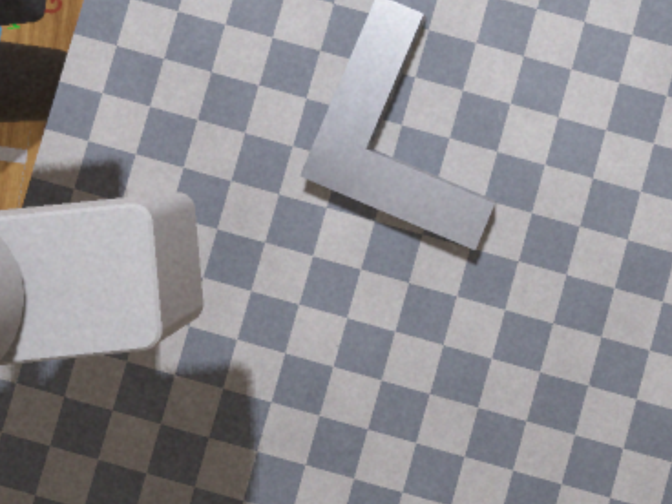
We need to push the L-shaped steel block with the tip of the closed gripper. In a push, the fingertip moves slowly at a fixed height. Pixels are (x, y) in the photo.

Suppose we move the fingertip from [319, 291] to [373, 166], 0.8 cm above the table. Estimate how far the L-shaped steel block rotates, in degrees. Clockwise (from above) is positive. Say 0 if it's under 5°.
0

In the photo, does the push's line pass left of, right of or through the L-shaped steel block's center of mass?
Through it

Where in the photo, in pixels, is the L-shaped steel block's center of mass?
[388, 137]

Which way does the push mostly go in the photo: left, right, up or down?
up
